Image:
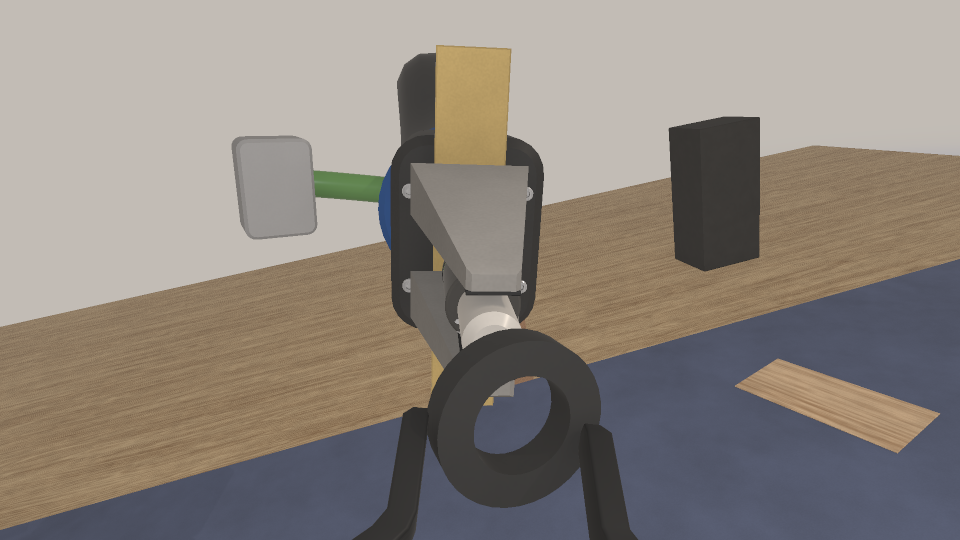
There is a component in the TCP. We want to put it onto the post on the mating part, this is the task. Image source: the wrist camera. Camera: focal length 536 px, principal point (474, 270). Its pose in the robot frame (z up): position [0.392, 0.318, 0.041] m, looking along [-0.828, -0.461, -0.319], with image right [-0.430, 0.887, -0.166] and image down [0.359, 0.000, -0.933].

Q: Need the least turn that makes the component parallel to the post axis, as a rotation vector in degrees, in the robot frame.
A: [0, 1, -16]
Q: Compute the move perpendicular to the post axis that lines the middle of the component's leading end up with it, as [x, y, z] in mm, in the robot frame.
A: [-0.3, -0.1, 6.9]
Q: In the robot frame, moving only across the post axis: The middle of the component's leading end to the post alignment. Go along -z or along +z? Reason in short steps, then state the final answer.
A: Move right ≈ 0.6 mm, along [-0.51, 0.86, 0.08]
Move farther from the camera ≈ -6.9 mm, along [0.00, 0.09, -1.00]
z: 0.6 × 0.08 + -6.9 × -1.0 = 6.9 mm
So: +z
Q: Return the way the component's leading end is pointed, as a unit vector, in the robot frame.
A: [-0.69, -0.73, -0.05]
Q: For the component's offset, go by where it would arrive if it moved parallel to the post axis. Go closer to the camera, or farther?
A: Closer.
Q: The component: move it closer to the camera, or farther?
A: Closer
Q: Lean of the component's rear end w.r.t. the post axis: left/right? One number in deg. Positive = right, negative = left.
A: 16
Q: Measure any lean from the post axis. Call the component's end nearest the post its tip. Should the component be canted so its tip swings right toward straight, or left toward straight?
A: Right
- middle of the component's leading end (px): (507, 408)
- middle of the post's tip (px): (494, 345)
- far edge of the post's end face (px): (498, 364)
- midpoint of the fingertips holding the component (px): (505, 424)
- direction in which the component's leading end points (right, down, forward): [-0.34, -0.20, 0.92]
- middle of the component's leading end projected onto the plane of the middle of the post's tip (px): (499, 376)
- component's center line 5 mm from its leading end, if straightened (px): (511, 423)
